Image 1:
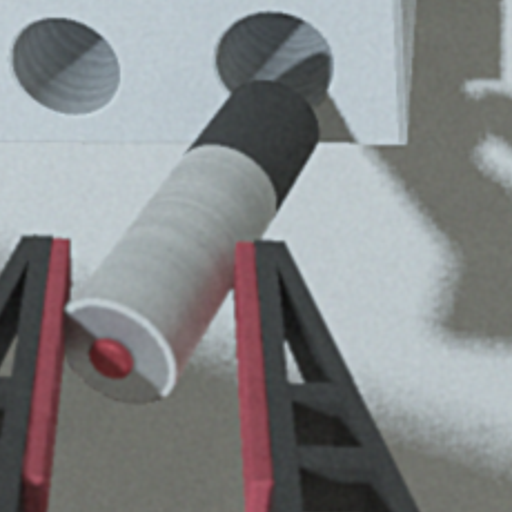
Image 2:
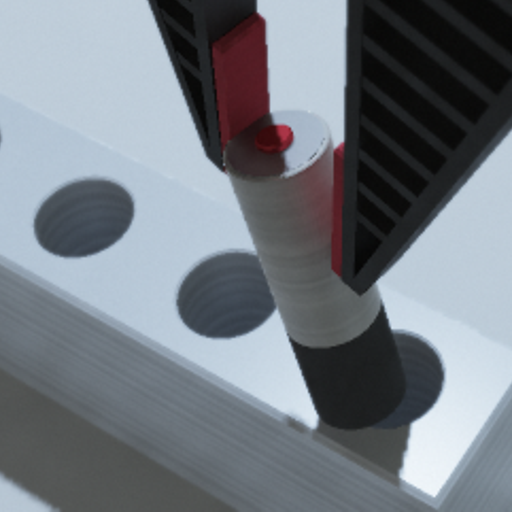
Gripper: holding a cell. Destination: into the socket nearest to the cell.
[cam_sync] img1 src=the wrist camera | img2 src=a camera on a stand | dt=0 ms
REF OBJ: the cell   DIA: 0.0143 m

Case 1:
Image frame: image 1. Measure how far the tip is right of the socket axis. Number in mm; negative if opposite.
1.7
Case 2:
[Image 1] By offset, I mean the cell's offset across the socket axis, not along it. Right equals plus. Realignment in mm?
-1.7 mm
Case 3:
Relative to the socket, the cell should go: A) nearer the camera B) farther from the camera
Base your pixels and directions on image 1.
A
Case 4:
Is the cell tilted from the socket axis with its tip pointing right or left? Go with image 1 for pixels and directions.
Right
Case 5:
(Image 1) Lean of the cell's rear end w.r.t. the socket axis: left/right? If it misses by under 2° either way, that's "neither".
Left
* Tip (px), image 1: (271, 123)
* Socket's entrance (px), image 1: (274, 66)
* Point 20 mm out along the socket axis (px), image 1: (252, 145)
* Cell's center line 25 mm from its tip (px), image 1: (203, 222)
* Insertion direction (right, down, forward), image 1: [0.22, -0.52, 0.82]
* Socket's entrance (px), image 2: (389, 377)
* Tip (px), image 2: (360, 392)
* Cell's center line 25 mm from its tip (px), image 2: (321, 276)
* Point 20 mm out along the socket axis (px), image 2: (378, 303)
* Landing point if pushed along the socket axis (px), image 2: (363, 409)
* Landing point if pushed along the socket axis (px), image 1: (276, 104)
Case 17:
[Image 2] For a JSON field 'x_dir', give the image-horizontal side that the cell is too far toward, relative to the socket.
left
